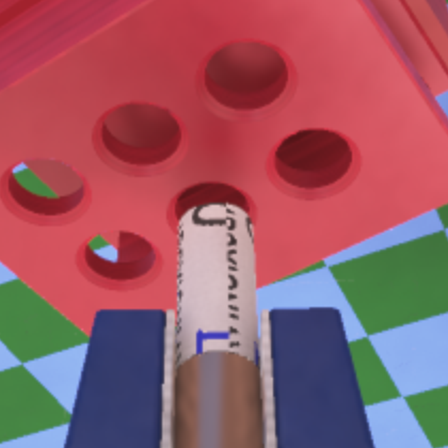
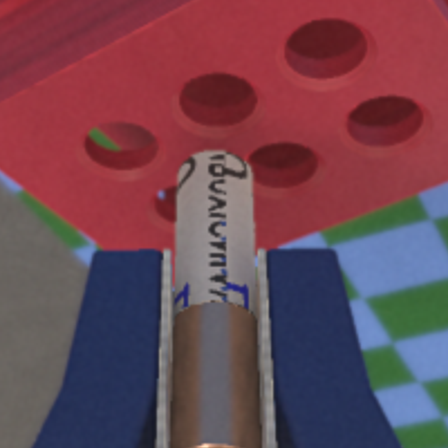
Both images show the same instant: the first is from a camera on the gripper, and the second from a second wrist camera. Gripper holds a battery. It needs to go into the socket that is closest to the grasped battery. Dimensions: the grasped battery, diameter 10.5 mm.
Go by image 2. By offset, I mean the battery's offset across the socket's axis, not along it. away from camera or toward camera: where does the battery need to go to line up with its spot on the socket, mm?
toward camera, 5.4 mm
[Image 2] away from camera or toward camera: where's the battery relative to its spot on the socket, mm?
away from camera, 5.4 mm
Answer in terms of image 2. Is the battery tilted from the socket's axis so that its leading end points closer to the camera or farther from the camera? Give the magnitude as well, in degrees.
farther, 2.5 deg
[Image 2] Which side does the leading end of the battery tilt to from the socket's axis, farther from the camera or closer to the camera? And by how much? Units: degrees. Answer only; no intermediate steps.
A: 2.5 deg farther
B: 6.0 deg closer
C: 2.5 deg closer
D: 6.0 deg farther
A
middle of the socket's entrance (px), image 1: (211, 215)
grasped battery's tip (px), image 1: (215, 226)
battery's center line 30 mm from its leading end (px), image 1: (218, 410)
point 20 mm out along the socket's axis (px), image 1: (212, 317)
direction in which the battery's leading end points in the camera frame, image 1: [0.00, -0.71, 0.71]
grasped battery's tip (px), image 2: (214, 173)
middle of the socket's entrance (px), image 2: (218, 107)
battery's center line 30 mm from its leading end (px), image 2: (215, 359)
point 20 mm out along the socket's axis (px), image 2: (219, 219)
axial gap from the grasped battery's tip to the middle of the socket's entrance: 8.0 mm
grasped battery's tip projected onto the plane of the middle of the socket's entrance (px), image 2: (214, 132)
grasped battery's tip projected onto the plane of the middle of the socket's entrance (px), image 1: (215, 189)
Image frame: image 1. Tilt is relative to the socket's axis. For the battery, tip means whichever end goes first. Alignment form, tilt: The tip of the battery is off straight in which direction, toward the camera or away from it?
The tip is off straight by 2.5° toward the camera.
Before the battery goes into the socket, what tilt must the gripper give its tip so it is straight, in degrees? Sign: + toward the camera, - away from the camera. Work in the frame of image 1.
-2.5°
